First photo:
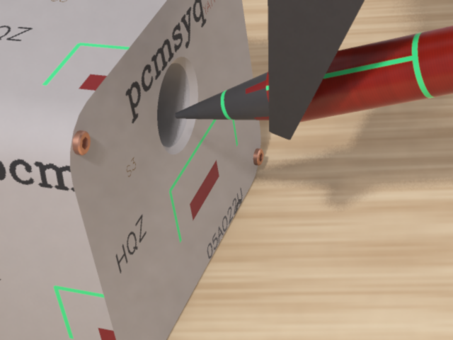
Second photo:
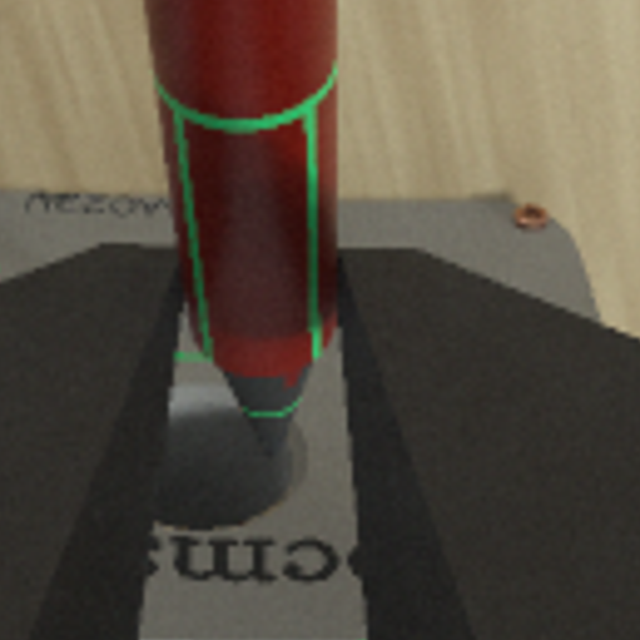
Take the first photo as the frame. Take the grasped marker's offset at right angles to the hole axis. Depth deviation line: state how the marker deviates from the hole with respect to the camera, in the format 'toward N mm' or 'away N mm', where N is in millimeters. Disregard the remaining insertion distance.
toward 7.8 mm

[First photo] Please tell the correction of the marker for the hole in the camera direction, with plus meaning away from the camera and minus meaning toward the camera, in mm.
+7.8 mm

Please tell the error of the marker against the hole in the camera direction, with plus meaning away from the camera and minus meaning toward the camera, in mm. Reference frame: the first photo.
-7.8 mm

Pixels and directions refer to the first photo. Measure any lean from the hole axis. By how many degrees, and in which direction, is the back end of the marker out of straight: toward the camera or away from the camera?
8.1°, toward the camera

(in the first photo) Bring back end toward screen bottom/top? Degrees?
Toward screen bottom, 15.2°

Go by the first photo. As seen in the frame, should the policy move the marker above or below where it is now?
Above

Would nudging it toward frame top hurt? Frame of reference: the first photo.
No
